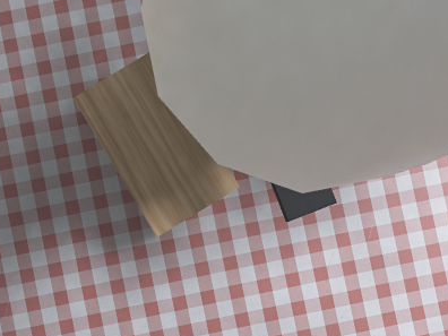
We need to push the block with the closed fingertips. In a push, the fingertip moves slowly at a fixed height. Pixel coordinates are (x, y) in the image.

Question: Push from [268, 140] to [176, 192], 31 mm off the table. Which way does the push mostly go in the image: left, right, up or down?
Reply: left

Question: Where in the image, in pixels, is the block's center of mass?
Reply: [157, 145]

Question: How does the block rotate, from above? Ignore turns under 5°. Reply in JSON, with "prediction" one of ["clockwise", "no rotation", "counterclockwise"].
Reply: {"prediction": "clockwise"}
